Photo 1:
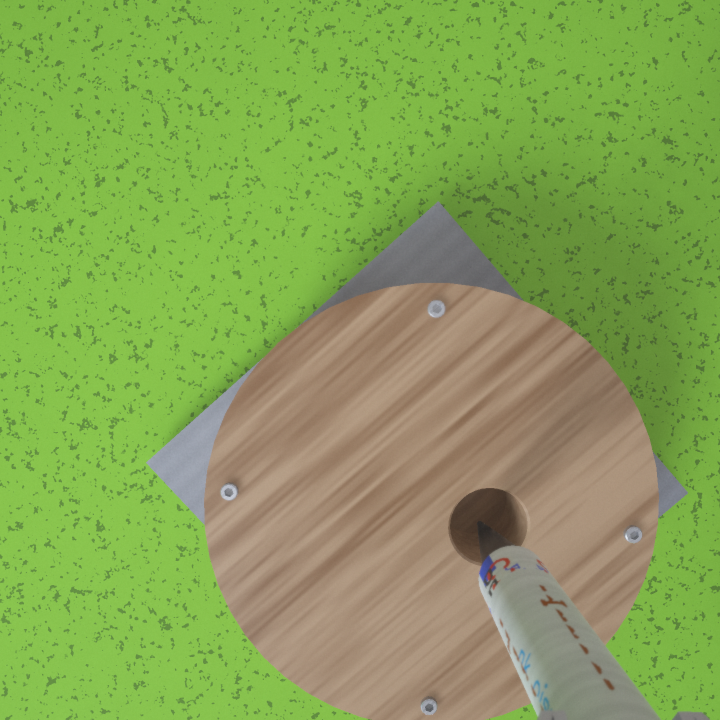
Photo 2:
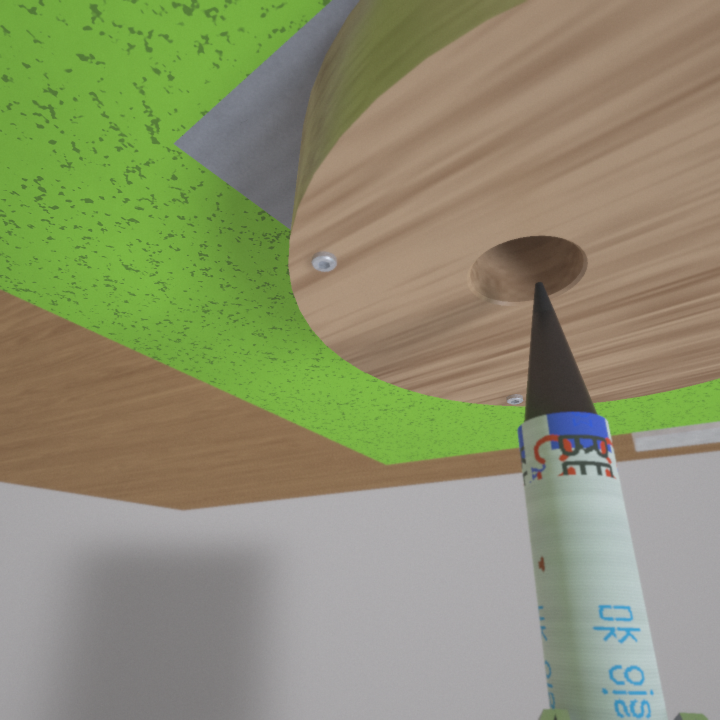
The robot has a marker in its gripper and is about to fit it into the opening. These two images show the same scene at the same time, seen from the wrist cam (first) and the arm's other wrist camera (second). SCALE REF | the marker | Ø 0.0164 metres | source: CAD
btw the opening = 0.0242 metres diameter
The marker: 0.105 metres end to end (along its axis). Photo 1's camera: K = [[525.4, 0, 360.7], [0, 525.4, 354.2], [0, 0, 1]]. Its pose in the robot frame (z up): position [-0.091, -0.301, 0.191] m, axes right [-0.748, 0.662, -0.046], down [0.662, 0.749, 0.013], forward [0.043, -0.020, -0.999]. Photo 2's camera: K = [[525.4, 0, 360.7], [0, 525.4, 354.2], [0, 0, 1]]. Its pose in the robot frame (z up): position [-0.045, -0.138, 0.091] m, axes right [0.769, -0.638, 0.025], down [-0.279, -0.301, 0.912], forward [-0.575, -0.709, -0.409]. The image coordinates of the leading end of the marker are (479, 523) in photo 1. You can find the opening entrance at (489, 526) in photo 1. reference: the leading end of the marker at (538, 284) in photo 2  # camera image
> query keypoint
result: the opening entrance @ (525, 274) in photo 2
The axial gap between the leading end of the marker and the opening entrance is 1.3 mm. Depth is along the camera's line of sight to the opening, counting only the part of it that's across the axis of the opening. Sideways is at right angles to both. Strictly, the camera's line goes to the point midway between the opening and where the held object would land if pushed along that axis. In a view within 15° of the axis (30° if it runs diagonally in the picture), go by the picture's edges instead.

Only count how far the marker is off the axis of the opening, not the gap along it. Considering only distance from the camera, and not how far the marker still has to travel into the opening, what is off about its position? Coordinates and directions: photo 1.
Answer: It is too close to the camera
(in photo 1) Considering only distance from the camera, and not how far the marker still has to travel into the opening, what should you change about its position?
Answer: Move it farther from the camera
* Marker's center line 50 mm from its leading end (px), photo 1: (535, 616)
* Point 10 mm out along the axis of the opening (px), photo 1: (498, 540)
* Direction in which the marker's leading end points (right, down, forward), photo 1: [-0.01, -0.08, 1.00]
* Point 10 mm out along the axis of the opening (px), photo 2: (531, 312)
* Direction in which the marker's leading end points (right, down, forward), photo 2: [0.03, -0.88, 0.47]
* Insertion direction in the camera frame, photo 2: [0.03, -0.88, 0.47]
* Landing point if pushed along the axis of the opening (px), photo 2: (538, 279)
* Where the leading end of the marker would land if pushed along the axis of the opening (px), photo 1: (478, 521)
